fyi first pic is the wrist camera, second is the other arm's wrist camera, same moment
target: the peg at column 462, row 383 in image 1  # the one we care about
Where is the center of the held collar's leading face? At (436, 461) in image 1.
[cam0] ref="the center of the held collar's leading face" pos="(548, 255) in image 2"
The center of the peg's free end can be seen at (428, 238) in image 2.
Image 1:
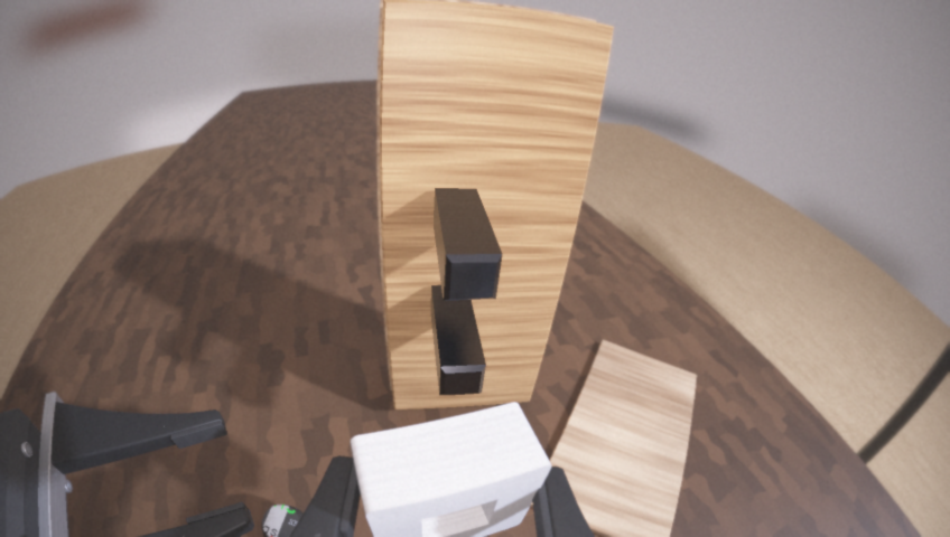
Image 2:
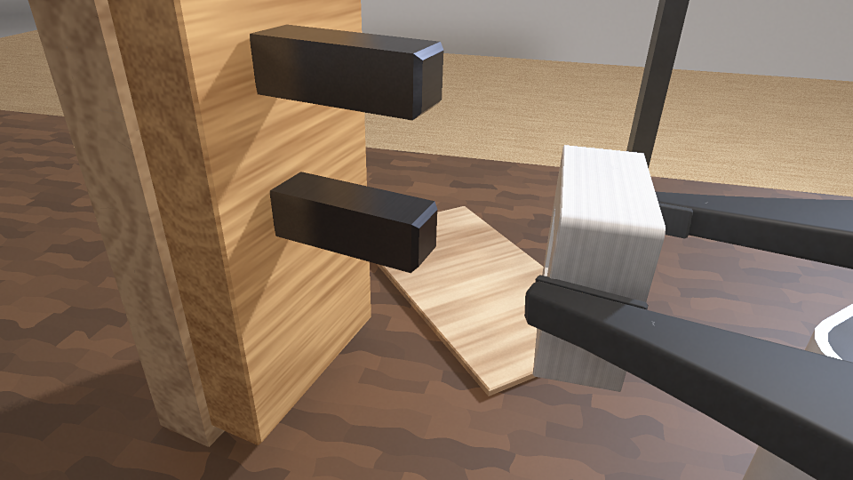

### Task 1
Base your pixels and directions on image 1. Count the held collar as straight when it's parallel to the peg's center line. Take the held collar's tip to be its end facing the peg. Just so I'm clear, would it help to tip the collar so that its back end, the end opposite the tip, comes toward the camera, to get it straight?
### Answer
Yes
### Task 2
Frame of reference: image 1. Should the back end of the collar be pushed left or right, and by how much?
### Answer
Left, 11°
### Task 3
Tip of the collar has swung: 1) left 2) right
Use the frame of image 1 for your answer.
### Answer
1
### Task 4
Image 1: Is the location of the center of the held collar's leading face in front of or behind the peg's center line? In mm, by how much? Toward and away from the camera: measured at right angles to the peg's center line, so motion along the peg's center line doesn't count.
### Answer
11.5 mm in front
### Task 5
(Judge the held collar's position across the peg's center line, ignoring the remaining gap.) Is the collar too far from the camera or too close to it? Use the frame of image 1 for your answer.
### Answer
Too close to the camera, by 11.5 mm.
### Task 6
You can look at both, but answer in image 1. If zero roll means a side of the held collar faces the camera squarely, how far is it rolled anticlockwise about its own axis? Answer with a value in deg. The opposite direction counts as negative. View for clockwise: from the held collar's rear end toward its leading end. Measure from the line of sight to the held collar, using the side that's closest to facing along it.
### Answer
-10
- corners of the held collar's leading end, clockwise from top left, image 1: (349, 436), (519, 400), (496, 474), (370, 504)
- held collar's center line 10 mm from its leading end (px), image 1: (448, 496)
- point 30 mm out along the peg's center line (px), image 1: (477, 467)
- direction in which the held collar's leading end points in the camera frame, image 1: [-0.34, -0.55, 0.76]
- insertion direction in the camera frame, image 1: [-0.15, -0.56, 0.82]
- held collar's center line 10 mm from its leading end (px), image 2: (597, 261)
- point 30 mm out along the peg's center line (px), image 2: (542, 266)
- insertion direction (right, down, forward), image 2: [-0.91, -0.23, 0.35]
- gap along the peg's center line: 32.7 mm
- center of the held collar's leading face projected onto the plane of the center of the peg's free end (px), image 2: (409, 221)
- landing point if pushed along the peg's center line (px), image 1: (426, 363)
